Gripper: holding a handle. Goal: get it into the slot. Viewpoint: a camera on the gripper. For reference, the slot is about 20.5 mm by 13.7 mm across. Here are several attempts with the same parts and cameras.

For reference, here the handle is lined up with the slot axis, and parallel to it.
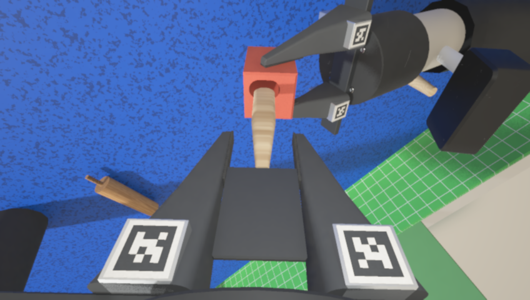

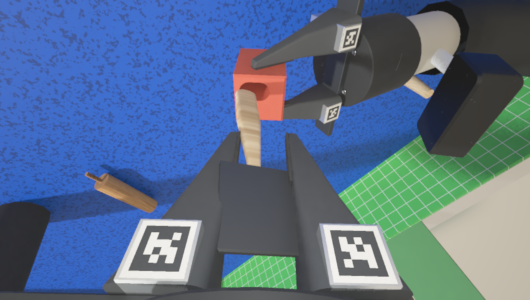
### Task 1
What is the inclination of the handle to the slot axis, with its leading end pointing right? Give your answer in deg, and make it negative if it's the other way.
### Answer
-8
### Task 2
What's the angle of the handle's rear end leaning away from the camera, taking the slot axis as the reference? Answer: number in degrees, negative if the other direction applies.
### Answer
-4
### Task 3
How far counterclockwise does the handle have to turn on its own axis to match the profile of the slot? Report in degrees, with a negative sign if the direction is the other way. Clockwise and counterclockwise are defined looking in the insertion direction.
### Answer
16
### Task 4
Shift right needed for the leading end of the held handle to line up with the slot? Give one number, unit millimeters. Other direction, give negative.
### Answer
5.8
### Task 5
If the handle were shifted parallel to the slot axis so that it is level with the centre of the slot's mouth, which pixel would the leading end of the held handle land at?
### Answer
(245, 90)
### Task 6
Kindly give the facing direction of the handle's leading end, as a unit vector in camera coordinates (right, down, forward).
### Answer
[-0.11, -0.63, 0.77]
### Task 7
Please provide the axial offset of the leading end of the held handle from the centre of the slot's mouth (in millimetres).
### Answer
3.5 mm

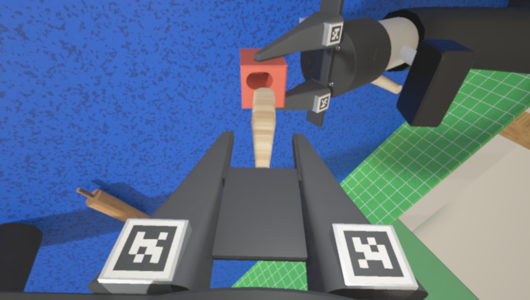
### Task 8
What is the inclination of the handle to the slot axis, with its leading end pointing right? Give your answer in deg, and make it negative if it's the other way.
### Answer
7
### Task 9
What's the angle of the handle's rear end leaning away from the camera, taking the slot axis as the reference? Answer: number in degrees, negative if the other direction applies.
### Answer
3
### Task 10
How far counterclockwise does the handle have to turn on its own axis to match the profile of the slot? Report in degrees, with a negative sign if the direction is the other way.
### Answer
0
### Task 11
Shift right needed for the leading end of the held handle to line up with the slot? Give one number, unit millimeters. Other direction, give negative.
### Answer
-1.8
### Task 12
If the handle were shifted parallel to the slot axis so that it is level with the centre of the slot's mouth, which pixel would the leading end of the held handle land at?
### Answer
(260, 75)
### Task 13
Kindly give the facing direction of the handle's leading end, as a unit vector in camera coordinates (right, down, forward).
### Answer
[0.01, -0.66, 0.75]
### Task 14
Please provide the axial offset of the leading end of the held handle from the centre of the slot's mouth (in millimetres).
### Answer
28.3 mm

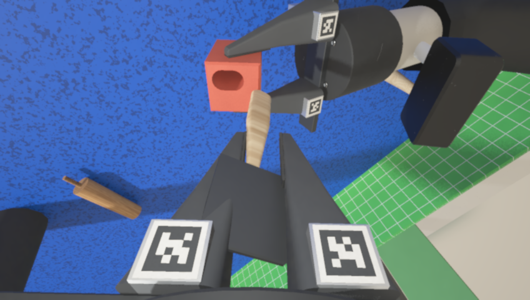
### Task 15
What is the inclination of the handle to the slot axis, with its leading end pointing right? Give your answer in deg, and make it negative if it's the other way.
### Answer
2
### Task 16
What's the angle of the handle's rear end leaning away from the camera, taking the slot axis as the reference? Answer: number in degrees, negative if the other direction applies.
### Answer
-1
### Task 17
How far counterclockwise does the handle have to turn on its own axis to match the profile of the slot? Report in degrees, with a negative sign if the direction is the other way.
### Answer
24
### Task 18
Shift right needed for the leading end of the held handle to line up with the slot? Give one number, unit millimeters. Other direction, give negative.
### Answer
-22.9
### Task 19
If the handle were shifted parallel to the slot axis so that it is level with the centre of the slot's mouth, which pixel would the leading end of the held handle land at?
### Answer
(261, 93)
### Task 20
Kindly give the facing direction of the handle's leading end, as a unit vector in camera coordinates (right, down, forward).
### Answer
[0.04, -0.62, 0.78]
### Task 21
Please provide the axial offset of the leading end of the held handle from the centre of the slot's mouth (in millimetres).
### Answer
0.3 mm

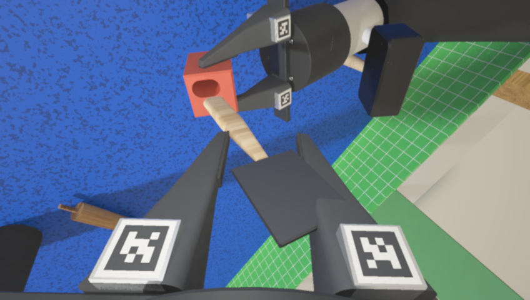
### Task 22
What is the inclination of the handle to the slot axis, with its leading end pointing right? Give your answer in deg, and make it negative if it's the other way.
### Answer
-18
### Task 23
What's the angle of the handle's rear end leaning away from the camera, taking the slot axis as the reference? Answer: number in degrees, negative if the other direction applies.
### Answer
-7
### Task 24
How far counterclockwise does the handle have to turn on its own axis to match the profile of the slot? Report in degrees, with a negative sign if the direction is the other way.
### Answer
5
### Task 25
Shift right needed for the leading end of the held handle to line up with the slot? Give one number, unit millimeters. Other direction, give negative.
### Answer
-4.1
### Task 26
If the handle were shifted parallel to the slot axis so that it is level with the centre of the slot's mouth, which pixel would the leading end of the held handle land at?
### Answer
(212, 83)
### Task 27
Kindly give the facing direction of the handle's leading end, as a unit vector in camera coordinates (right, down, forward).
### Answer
[-0.47, -0.52, 0.71]
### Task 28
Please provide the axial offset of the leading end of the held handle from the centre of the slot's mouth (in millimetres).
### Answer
24.9 mm

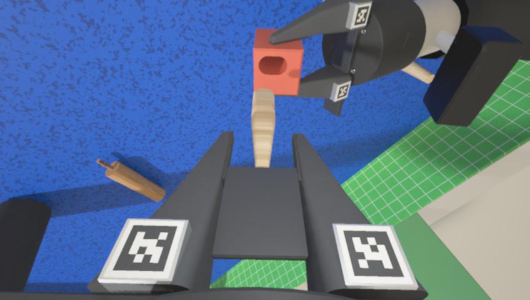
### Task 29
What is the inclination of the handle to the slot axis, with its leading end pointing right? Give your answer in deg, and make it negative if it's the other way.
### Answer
0
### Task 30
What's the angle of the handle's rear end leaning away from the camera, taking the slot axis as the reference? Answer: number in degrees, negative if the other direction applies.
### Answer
-1
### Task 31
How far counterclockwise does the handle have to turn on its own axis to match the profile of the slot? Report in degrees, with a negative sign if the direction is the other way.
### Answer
0
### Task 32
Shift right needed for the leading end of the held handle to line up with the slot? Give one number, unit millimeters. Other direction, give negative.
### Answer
6.1
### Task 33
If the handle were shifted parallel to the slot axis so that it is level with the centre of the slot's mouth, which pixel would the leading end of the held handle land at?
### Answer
(264, 75)
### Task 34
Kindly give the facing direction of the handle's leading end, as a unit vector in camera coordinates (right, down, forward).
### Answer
[0.01, -0.65, 0.76]
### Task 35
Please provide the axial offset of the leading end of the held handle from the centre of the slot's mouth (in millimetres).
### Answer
24.5 mm

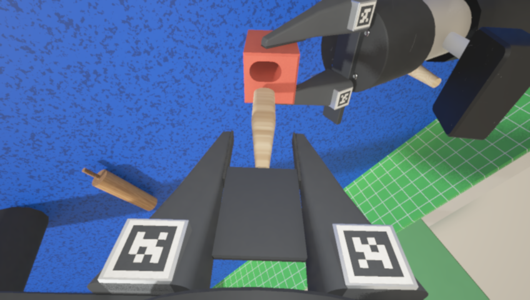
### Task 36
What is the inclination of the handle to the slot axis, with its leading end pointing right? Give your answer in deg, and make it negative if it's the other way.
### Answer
0
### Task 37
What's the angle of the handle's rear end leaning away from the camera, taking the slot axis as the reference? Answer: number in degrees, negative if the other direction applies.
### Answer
0
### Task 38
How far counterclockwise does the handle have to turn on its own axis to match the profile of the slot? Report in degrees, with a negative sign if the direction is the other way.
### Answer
1
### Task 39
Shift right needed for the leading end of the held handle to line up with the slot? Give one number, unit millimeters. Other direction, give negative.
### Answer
0.3
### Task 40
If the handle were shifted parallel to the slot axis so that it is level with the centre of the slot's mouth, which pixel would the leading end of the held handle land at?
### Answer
(264, 88)
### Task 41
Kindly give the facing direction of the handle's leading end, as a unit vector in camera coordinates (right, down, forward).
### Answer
[0.01, -0.66, 0.75]
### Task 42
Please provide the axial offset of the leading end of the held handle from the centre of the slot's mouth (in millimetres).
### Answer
2.9 mm

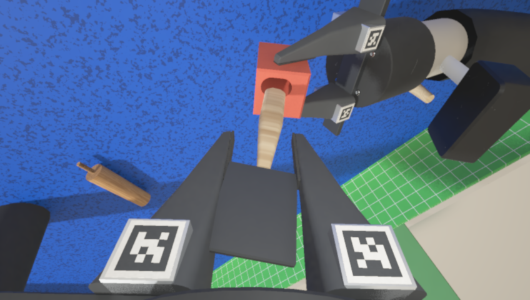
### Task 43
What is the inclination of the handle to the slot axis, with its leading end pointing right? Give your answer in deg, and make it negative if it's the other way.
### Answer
5
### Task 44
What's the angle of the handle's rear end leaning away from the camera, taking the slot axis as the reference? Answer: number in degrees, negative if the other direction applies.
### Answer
-2
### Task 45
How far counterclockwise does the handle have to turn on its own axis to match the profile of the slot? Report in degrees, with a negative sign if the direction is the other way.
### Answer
4
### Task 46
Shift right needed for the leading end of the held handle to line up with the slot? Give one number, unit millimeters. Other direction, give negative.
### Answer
0.5
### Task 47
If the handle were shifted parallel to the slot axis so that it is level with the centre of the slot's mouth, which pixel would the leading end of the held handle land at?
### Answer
(275, 89)
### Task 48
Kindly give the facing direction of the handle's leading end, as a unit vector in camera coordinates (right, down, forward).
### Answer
[0.11, -0.66, 0.75]
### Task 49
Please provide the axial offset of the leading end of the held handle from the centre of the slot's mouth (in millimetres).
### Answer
1.7 mm
